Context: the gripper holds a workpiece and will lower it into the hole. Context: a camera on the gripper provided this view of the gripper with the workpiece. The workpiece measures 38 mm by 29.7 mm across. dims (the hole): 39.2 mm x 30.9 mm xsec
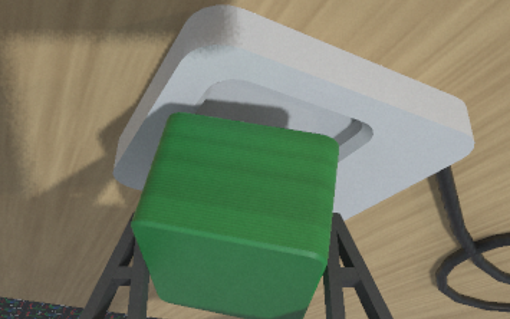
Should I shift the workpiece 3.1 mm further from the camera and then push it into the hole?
Not yet. Swing the workpiece's back end 9° to the right and 4° further from the camera, pivoting on its leading end. Turn it 27° clockwise, as seen from its back end. Then make that move, and slide it straight in.
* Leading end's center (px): x=249, y=180
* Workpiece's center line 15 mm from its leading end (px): x=234, y=249
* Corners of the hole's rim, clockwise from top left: x=225, y=81, x=371, y=131, x=267, y=204, x=151, y=175
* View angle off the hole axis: 60°
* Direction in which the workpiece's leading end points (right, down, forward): [0.20, -0.83, 0.53]
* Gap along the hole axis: 7.4 mm
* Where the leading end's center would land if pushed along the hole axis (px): x=250, y=148
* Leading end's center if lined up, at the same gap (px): x=250, y=187
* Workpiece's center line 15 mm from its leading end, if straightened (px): x=247, y=253
